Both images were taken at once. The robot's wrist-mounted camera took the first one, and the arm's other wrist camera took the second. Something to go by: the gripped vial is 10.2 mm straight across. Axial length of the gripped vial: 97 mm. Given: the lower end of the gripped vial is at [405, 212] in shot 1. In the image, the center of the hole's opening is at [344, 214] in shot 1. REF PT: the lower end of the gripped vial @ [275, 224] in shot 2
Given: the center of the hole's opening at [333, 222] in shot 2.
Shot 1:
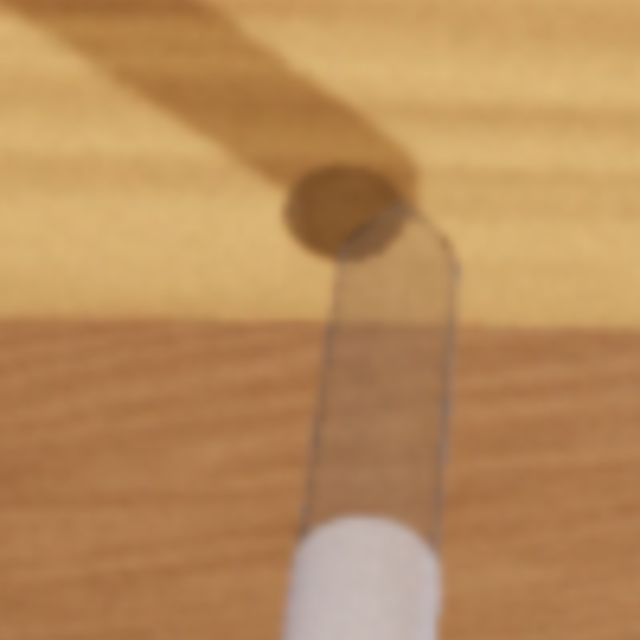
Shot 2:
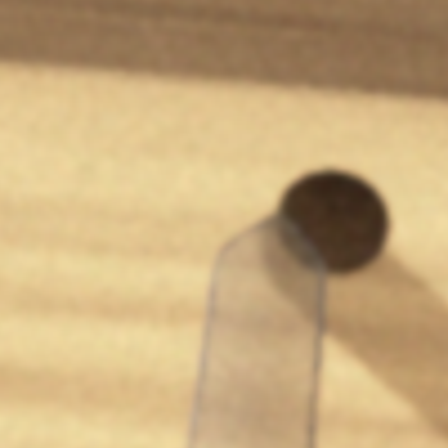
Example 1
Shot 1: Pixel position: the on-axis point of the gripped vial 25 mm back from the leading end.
[386, 380]

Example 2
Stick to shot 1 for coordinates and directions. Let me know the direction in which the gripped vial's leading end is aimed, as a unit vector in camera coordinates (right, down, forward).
[0.00, -0.64, 0.77]

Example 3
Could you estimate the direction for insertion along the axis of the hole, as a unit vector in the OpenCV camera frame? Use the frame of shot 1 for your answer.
[-0.04, -0.72, 0.70]

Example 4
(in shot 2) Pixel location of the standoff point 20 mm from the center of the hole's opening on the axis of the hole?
[313, 326]

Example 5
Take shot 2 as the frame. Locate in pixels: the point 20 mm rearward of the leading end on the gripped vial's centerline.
[262, 349]

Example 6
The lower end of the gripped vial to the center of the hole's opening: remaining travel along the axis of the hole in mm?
0.3 mm

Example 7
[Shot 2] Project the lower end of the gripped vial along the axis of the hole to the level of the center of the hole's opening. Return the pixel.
[275, 223]

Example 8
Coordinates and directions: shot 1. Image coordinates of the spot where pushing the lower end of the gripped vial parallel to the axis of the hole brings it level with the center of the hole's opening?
[405, 210]

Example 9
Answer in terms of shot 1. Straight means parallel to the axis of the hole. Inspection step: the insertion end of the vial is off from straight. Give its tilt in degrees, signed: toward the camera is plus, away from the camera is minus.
-5°

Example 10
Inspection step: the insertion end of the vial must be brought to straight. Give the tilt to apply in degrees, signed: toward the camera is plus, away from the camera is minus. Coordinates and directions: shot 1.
5°

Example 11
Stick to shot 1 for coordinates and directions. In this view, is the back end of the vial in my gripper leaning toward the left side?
Yes

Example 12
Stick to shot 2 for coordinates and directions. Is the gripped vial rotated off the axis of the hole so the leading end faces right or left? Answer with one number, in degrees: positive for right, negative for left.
-4
